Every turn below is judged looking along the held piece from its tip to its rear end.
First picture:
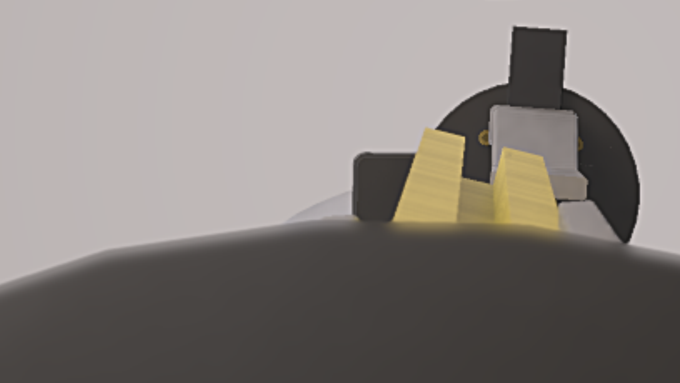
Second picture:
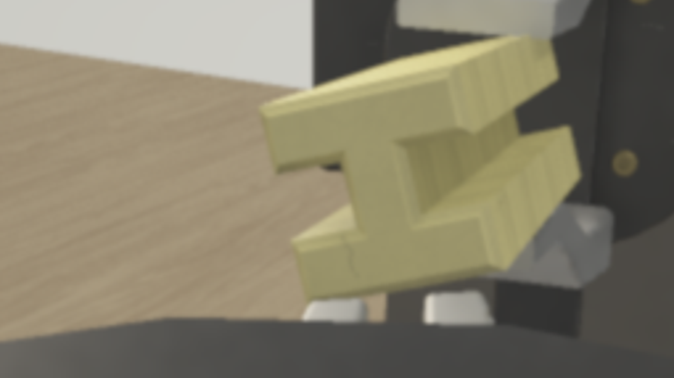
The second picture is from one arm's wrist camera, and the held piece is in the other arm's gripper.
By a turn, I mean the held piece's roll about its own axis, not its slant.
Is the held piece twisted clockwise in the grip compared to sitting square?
No

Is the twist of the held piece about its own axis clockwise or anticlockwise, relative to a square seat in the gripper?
Anticlockwise
